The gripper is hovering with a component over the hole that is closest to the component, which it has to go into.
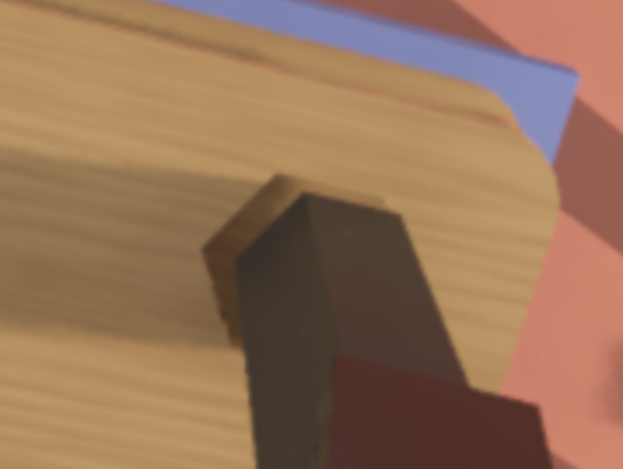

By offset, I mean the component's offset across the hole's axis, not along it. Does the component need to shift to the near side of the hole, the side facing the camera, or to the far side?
near
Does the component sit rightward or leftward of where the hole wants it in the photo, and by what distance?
Rightward, 3 mm
